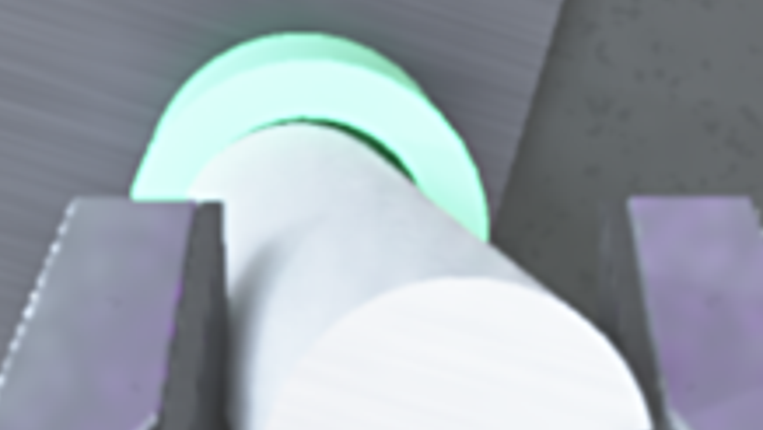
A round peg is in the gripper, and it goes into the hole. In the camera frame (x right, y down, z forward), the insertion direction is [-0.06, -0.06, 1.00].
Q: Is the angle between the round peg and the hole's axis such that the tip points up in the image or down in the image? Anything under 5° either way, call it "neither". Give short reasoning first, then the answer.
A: Tip at (295, 243)
50 mm back along its center line: (352, 324)
If it were straight, that would be at (303, 328)
The difference has a component of 2.9 px up in the image
At about 11.9 px/mm, that's 2.9 / 11.9 = 0.2 mm
Its rear end leans asin(0.2 / 50) = 0° that way
So: neither

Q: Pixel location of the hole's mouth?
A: (308, 239)

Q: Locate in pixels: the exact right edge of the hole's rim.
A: (431, 238)

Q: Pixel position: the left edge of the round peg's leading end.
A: (175, 245)

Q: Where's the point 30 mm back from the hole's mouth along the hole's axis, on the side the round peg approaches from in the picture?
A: (313, 285)

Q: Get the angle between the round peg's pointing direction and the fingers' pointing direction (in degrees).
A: 22°

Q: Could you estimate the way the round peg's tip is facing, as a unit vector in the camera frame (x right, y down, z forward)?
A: [-0.14, -0.06, 0.99]

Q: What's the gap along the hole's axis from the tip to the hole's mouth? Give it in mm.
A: Can't tell exactly from nearly end-on: about 0 to 8 mm. A look from the side would help.

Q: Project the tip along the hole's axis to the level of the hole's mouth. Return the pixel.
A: (295, 239)

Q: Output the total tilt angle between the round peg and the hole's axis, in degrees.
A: 5°
